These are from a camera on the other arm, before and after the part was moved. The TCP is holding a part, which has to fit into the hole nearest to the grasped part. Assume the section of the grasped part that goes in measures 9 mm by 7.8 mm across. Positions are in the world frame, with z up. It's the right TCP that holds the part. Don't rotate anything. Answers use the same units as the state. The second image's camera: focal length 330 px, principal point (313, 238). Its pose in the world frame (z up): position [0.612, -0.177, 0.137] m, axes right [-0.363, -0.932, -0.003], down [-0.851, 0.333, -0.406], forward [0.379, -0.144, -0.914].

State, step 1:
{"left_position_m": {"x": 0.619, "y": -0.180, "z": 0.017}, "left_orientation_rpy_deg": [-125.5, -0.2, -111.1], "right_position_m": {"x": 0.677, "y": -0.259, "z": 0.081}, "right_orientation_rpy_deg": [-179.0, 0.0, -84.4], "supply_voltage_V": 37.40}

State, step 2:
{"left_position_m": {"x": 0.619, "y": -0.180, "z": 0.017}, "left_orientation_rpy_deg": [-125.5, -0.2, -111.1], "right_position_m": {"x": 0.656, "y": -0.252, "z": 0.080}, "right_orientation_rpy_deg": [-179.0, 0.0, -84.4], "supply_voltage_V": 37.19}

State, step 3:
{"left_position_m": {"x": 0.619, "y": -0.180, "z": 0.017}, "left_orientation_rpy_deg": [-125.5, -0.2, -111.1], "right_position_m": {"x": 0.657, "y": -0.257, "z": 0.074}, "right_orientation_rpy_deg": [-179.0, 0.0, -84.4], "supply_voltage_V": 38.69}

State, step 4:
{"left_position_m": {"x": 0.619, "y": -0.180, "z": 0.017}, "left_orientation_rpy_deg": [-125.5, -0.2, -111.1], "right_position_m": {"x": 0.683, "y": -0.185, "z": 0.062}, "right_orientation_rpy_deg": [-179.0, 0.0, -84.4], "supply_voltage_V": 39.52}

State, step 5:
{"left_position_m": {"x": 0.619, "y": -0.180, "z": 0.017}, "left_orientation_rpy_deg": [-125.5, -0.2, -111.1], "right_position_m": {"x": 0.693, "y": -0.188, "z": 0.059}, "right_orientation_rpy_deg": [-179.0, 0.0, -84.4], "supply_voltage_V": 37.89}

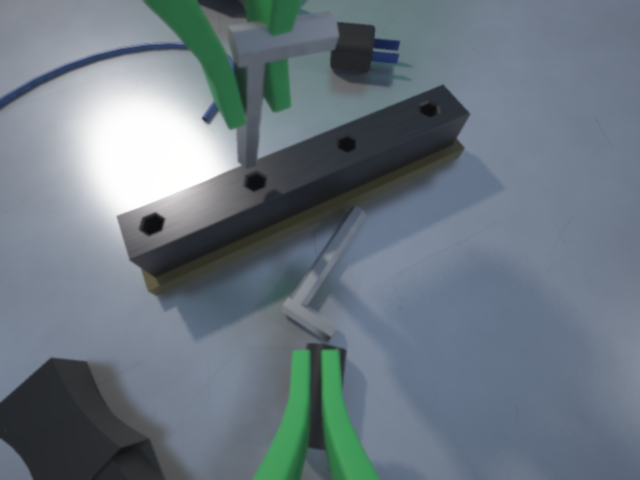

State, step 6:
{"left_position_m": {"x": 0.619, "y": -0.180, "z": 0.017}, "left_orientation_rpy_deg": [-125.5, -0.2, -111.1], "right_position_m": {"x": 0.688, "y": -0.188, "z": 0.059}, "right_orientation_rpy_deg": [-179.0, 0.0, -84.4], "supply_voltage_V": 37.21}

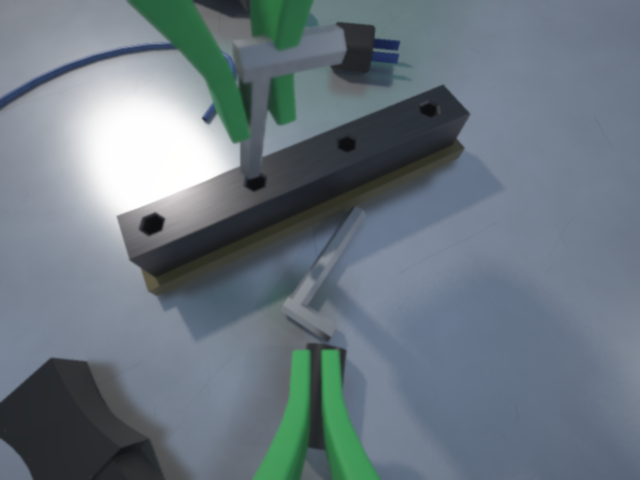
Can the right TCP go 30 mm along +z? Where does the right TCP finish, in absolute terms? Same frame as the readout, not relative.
{"x": 0.688, "y": -0.188, "z": 0.089}
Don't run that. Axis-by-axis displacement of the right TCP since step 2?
{"x": 0.032, "y": 0.064, "z": -0.021}
